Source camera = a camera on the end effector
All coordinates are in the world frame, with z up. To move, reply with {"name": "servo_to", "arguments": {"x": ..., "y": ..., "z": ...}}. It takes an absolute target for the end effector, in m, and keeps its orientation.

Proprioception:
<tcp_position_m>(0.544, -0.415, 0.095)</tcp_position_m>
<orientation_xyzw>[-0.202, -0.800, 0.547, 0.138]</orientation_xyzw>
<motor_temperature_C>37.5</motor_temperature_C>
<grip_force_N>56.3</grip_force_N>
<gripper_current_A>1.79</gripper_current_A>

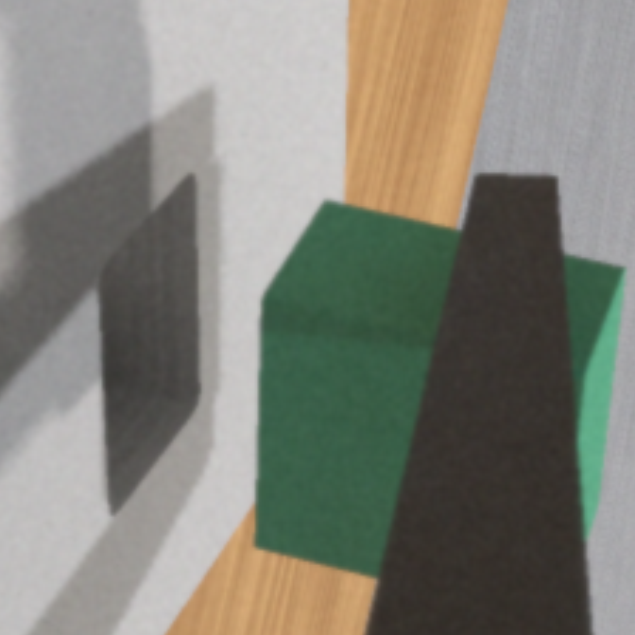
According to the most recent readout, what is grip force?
56.3 N
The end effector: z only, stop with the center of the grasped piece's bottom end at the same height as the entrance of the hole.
{"name": "servo_to", "arguments": {"x": 0.544, "y": -0.415, "z": 0.082}}
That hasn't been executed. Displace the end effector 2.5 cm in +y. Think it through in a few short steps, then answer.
Now at (0.544, -0.415, 0.095)
Move by (0.000, 0.025, 0.000)
x: 0.544 + 0.000 = 0.544
y: -0.415 + 0.025 = -0.390
z: 0.095 + 0.000 = 0.095
Answer: {"name": "servo_to", "arguments": {"x": 0.544, "y": -0.390, "z": 0.095}}
